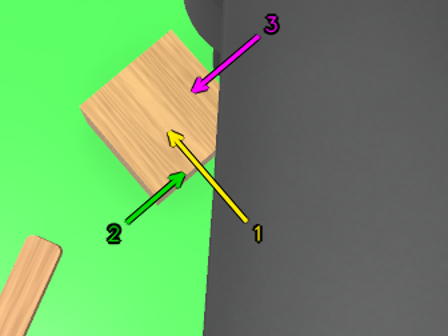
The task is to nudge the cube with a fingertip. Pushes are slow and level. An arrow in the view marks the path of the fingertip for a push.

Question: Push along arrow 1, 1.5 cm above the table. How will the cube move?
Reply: It slides along with almost no turn.
